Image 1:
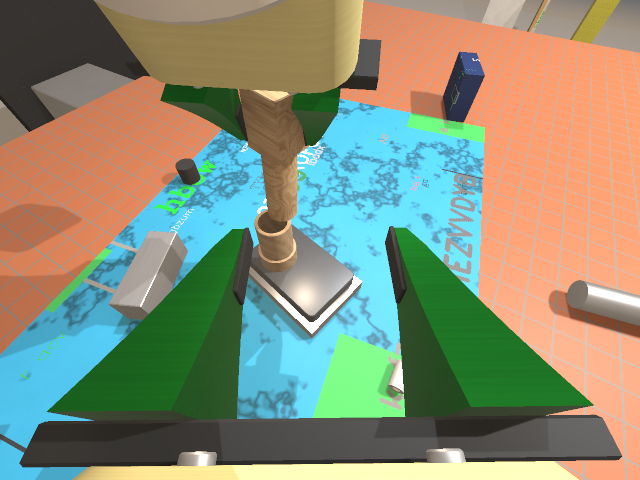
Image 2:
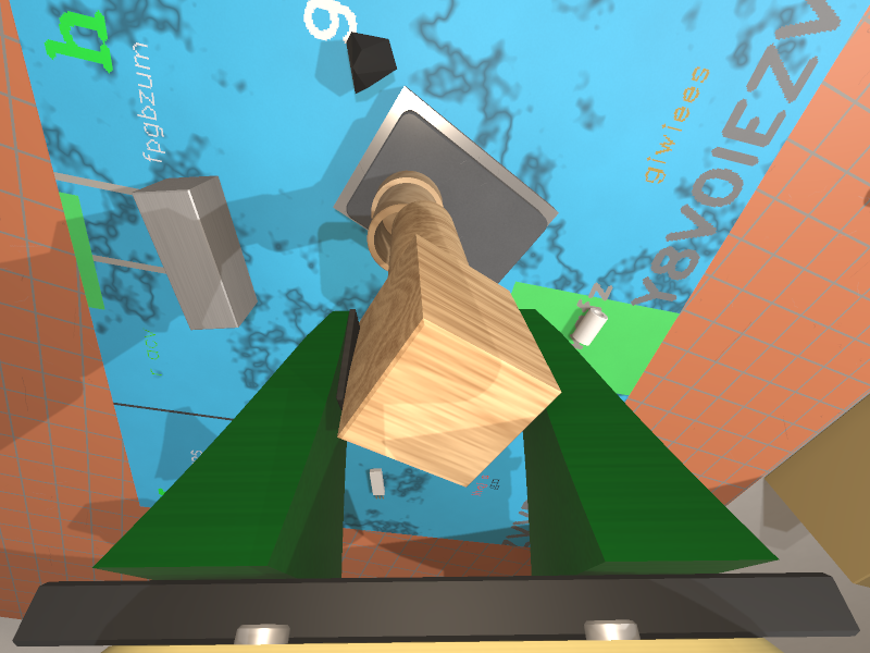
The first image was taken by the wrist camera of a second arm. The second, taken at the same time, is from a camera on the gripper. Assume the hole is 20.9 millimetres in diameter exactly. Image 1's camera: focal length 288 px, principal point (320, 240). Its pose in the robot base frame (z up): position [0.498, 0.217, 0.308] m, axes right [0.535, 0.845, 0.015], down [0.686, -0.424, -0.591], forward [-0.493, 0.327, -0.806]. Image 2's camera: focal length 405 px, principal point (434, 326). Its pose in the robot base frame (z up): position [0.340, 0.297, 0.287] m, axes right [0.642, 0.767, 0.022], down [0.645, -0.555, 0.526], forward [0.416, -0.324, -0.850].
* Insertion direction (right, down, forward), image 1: [-0.01, 0.59, 0.81]
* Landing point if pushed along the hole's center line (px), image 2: (423, 225)
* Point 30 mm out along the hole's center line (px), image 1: (266, 190)
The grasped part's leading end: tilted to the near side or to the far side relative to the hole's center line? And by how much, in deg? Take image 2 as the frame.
Far side, 1°
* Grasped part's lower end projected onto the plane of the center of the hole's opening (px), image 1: (283, 216)
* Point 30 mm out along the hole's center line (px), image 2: (399, 279)
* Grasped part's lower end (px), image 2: (423, 232)
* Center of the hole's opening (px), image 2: (404, 241)
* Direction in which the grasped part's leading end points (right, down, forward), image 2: [-0.07, -0.51, 0.86]
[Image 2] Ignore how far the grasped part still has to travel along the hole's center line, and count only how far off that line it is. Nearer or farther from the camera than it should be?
nearer
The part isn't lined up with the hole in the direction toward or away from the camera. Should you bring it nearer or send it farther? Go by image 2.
Farther
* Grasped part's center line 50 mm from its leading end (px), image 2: (433, 304)
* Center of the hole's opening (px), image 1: (272, 221)
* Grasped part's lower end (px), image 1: (282, 210)
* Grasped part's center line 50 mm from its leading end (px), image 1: (278, 148)
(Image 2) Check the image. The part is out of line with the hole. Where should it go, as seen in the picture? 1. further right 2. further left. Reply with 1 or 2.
2
